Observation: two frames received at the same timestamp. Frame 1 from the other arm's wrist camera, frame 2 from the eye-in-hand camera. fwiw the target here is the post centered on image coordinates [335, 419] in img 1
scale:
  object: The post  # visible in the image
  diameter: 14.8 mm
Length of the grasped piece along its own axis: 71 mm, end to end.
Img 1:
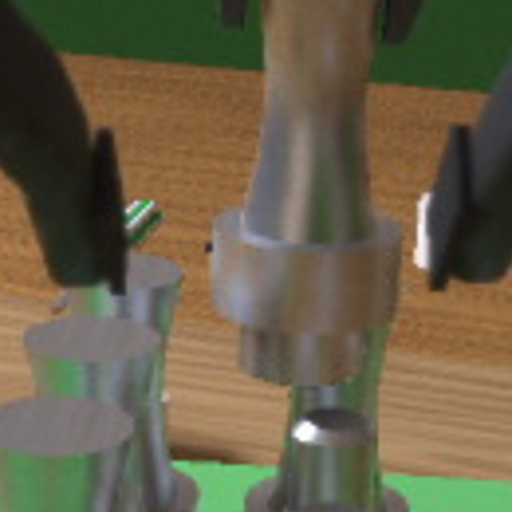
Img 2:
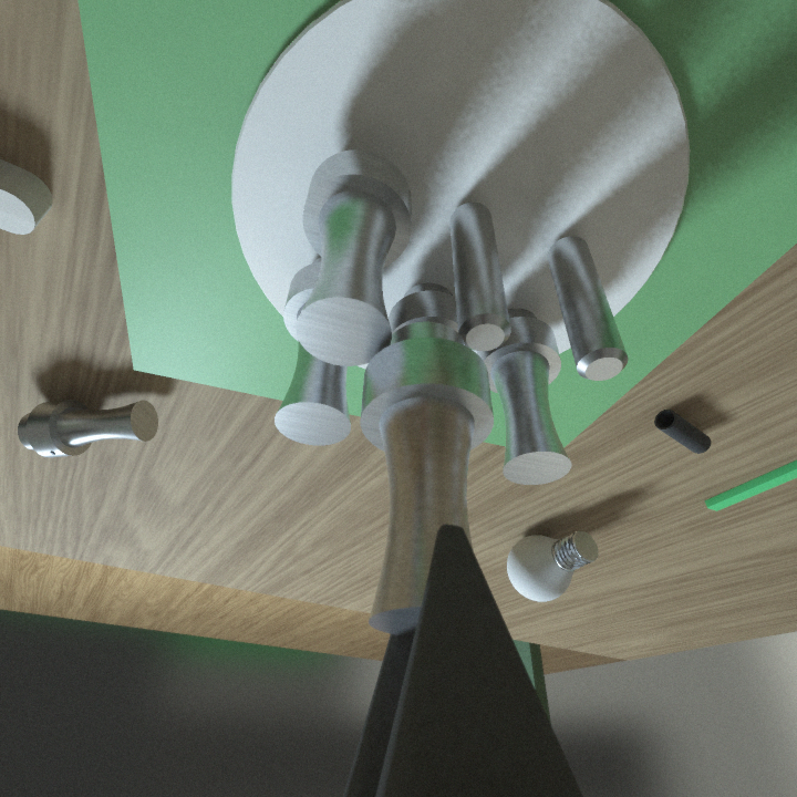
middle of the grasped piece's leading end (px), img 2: (425, 350)
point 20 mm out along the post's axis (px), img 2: (491, 393)
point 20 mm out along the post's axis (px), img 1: (342, 306)

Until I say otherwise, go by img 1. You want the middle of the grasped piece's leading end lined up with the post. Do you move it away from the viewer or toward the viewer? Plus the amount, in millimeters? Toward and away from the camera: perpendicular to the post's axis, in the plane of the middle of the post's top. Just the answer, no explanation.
15.4 mm toward

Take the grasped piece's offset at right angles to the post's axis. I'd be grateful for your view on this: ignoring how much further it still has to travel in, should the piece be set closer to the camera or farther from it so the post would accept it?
closer
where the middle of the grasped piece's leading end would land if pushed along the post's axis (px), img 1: (298, 385)
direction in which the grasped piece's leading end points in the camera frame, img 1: [-0.03, 0.93, 0.38]
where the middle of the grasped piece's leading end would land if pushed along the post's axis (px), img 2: (425, 340)

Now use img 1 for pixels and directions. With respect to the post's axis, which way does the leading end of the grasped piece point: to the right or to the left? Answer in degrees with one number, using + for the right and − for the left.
0
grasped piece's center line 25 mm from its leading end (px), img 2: (426, 423)
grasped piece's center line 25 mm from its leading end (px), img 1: (307, 228)
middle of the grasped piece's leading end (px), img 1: (299, 365)
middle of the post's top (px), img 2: (485, 338)

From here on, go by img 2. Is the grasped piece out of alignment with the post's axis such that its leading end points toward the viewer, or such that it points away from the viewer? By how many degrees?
0 deg
